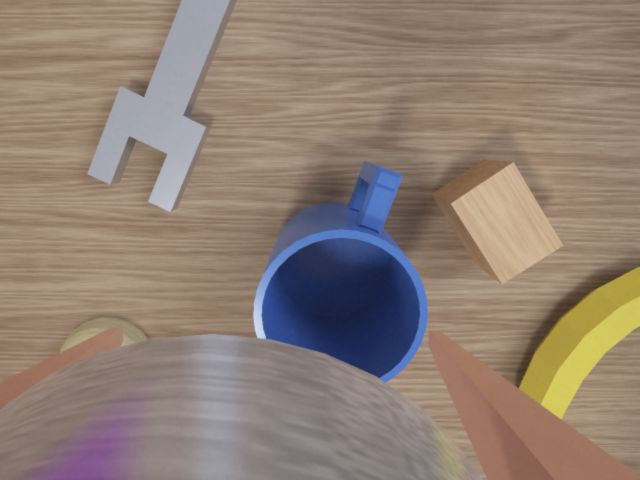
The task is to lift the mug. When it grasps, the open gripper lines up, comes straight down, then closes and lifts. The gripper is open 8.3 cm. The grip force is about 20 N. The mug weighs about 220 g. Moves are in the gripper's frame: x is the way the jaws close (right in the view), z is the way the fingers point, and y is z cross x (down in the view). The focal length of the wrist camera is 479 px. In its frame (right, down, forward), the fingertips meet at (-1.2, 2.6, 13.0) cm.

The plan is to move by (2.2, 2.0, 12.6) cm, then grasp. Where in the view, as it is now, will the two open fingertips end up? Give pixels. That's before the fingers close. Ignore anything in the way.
(258, 277) and (412, 279)

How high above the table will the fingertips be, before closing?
4.1 cm

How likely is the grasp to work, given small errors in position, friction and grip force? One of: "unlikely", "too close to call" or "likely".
likely

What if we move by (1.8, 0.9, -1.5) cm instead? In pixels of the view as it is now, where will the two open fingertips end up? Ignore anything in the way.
(176, 395) and (513, 398)

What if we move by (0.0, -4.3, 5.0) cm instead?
(169, 165) and (403, 168)

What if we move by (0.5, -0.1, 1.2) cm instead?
(156, 316) and (436, 319)

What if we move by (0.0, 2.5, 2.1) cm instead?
(153, 381) and (409, 383)

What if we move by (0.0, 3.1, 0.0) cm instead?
(130, 436) and (422, 438)

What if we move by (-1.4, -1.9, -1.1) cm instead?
(43, 278) and (387, 282)

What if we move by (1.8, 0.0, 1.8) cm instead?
(203, 311) and (471, 314)
